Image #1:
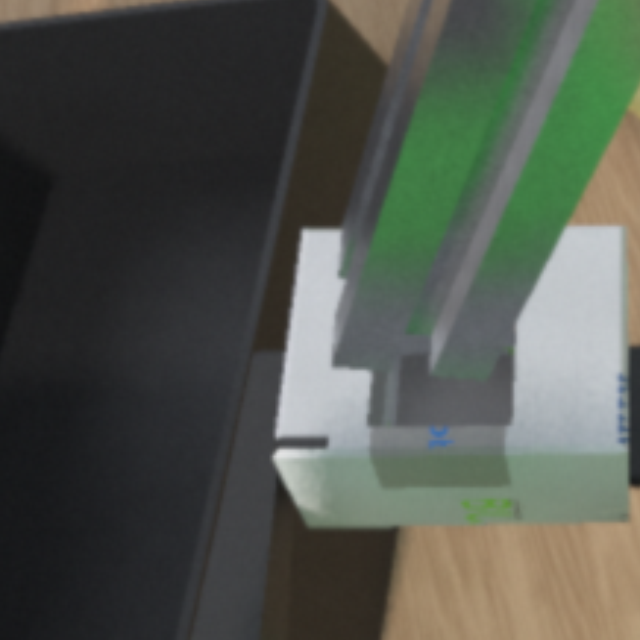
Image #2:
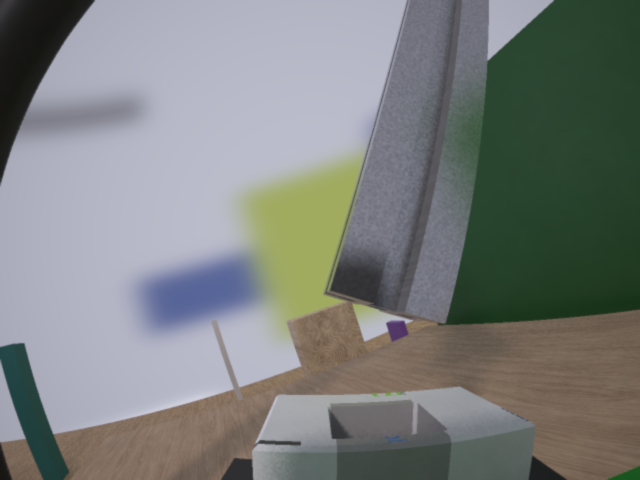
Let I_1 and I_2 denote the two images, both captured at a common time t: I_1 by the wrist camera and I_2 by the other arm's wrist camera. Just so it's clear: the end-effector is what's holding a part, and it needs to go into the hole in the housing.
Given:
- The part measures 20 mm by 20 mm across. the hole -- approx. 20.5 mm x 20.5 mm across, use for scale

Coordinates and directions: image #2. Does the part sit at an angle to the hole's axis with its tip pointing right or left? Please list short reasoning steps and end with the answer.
Tip at (376, 307)
50 mm back along its center line: (428, 90)
If it were straight, that would be at (365, 78)
The difference has a component of 62.5 px right
At about 4.33 px/mm, that's 62.5 / 4.33 = 14.4 mm
Its tail end leans asin(14.4 / 50) = 17° that way, so its tip points left
So: Left
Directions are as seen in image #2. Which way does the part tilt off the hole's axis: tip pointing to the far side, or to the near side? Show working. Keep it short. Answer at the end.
If it were straight, the part would be seen about 90° from end-on
It's seen about 93° from end-on
Its tail end leans 93 - 90 = 3° to the far side, so its tip points to the near side
So: Near side
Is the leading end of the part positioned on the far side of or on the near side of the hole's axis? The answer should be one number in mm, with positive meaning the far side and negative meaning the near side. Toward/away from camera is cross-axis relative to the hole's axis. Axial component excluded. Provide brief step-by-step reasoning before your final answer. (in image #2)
Image #2: tip at (376, 307), hole at (381, 418)
Image #1: tip at (413, 303), hole at (444, 359)
Let g be the gap along the axis, d the offset away from image #2's camera, and s the offset to the right in image #2
s ≈ -1.1 mm
In image #2 it looks 20.4 mm out along the axis: 0.95 g + 0.31 d = 20.4
In image #1 it looks 8.1 mm out along the axis: 0.44 g + 0.8 d - 0.41 s = 8.1
Solving: g = 22.4 mm, d = -2.7 mm
So: -2.7
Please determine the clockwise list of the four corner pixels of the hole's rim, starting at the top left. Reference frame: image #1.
(379, 296), (518, 294), (512, 425), (366, 427)
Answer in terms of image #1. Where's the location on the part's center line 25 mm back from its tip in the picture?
(450, 209)
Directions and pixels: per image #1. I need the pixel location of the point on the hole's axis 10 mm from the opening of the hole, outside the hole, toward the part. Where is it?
(436, 328)
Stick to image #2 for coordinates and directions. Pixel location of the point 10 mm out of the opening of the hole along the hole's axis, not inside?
(382, 370)
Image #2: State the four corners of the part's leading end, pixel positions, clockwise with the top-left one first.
(322, 294), (329, 290), (445, 323), (410, 319)
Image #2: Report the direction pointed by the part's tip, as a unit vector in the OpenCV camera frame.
[-0.29, 0.94, -0.19]
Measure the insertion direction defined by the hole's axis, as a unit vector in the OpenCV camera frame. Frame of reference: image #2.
[0.00, 0.98, -0.20]
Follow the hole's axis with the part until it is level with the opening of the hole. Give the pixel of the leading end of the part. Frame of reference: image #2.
(376, 422)
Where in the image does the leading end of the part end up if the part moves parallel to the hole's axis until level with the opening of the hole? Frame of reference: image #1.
(432, 374)
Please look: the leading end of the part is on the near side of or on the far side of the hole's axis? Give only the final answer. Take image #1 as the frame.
Near side
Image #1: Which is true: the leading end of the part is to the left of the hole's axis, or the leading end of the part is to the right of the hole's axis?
Left
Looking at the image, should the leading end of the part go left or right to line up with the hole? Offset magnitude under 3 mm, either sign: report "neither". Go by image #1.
neither
